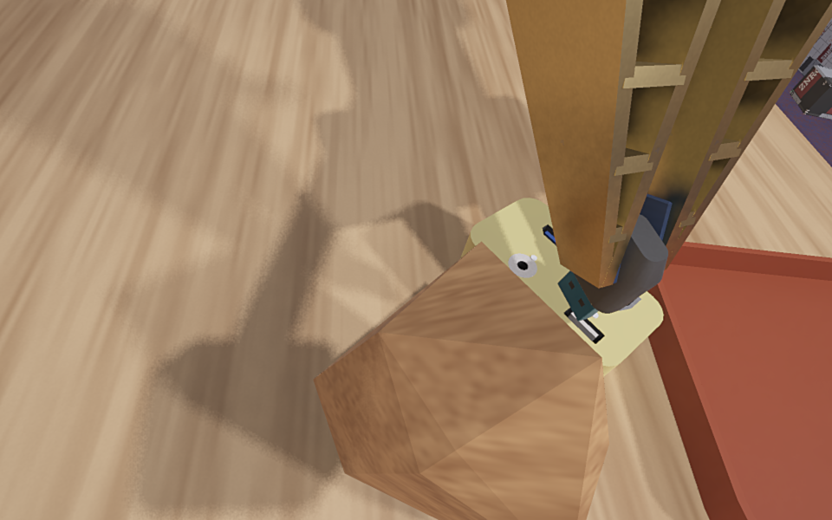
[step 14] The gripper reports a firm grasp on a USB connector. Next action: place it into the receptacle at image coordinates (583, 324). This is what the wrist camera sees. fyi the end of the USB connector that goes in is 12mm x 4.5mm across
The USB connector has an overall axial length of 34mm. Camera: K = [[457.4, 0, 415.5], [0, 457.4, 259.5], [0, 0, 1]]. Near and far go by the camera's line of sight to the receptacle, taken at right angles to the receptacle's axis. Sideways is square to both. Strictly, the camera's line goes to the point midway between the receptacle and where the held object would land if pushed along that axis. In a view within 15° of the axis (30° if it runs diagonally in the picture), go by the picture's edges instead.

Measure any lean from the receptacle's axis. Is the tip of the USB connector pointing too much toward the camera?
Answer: No
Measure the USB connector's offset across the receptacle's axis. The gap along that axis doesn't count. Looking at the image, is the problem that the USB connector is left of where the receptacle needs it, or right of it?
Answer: It's left of it.
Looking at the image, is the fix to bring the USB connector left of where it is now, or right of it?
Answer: The fix is to bring it right.
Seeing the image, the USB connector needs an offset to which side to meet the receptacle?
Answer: The right
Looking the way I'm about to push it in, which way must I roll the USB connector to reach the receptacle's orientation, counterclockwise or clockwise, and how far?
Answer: Counterclockwise, 17°.
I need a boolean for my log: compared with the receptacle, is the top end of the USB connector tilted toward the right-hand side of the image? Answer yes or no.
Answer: yes
